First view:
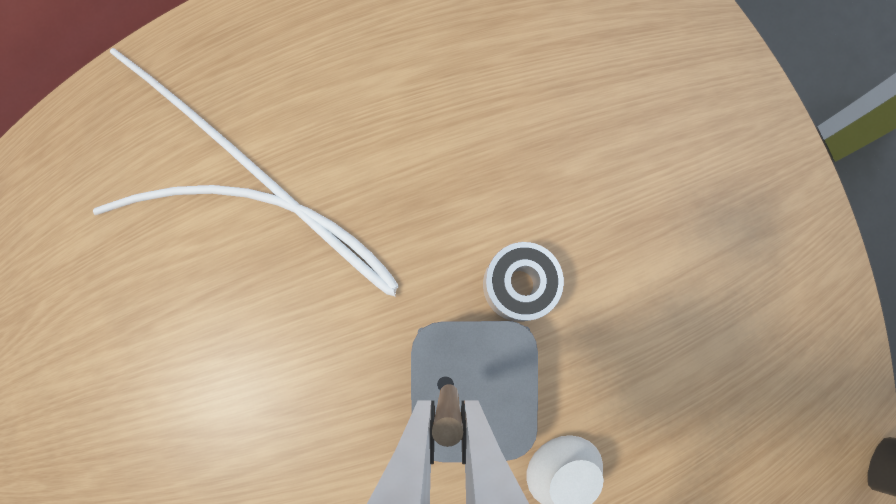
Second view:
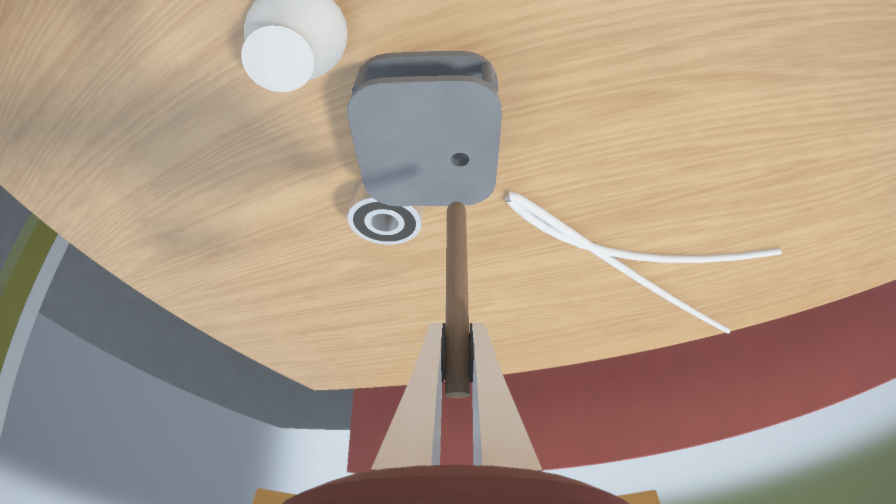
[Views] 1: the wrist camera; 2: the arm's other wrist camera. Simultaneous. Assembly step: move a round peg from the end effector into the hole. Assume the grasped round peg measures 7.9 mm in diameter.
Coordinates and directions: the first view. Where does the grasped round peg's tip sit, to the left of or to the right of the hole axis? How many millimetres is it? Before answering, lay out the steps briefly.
Leading end at (449, 392), hole at (445, 384)
Gap along the axis ≈ 26.9 mm
Pushed straight in, it lands at (448, 384)
Its miss has a component of 3.4 px to the right
Scale that way ≈ 1.99 px/mm
Offset = 3.4 / 1.99 = 1.7 mm
Final answer: 1.7 mm right
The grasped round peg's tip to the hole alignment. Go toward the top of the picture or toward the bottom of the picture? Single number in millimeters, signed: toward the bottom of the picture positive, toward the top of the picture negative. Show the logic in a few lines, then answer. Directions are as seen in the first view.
Leading end at (449, 392), hole at (445, 384)
Gap along the axis ≈ 26.9 mm
Pushed straight in, it lands at (448, 384)
Its miss has a component of 0.0 px toward the top of the picture
Scale that way ≈ 1.94 px/mm
Offset = 0.0 / 1.94 = 0.0 mm
Final answer: 0.0
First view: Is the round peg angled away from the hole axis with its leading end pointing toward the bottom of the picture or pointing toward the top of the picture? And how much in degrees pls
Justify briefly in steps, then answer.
Leading end at (449, 392)
50 mm back along its center line: (448, 412)
If it were straight, that would be at (449, 414)
The difference has a component of 1.6 px toward the top of the picture
At about 2.99 px/mm, that's 1.6 / 2.99 = 0.5 mm
Its rear end leans asin(0.5 / 50) = 1° that way, so its leading end points toward the bottom of the picture
Final answer: 1 deg down
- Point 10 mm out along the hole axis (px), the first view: (445, 387)
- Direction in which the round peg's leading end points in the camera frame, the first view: [0.01, 0.20, 0.98]
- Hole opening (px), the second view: (460, 159)
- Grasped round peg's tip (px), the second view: (456, 203)
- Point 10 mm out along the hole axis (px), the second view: (460, 175)
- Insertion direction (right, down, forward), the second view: [0.01, -0.82, 0.57]
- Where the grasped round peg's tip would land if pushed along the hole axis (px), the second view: (456, 159)
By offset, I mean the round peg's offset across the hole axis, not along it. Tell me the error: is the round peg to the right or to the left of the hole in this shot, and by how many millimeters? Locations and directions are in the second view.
To the left, 1.7 millimeters
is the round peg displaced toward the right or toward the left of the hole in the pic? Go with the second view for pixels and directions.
toward the left
